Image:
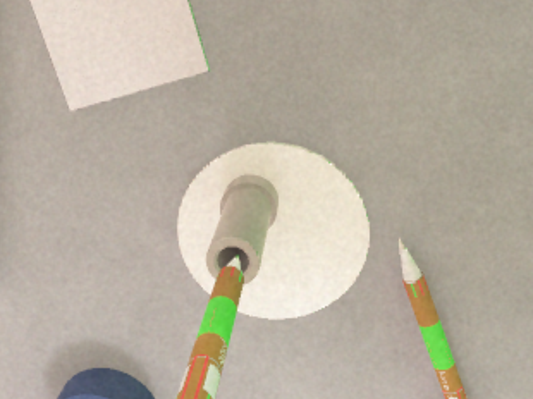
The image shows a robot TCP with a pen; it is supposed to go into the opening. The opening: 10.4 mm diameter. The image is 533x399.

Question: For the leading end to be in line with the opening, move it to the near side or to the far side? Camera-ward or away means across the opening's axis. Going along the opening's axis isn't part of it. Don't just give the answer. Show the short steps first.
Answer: Leading end at (237, 256), opening at (232, 262)
Gap along the axis ≈ 1.3 mm
Pushed straight in, it lands at (237, 254)
Its miss has a component of 8.6 px to the near side
Scale that way ≈ 2.8 px/mm
Offset = 8.6 / 2.8 = 3.1 mm
=> Far side
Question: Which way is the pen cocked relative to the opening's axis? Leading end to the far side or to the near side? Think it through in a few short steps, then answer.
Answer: If it were straight, the pen would be seen about 26° from end-on
It's seen about 24° from end-on
Its back end leans 26 - 24 = 2° to the near side, so its leading end points to the far side
=> Far side
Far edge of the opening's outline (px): (228, 276)
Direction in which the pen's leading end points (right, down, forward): [0.21, -0.33, 0.92]
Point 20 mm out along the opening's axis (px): (224, 291)
